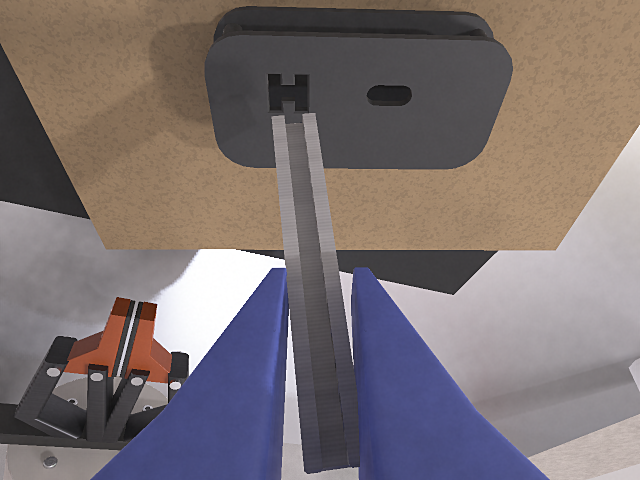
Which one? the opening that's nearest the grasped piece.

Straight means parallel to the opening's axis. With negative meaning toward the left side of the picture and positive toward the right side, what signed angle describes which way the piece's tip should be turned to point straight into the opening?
+7°
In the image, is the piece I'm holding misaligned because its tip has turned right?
No
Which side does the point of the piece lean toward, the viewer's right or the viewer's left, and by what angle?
The viewer's left, 7°
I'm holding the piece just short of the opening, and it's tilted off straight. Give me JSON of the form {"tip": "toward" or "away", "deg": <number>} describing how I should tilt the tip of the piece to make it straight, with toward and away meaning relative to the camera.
{"tip": "away", "deg": 16}
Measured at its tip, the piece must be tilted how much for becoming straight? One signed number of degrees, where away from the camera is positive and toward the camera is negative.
+16°
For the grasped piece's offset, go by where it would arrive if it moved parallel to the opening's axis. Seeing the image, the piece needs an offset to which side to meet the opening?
The left
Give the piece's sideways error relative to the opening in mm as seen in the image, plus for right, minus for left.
+1.7 mm
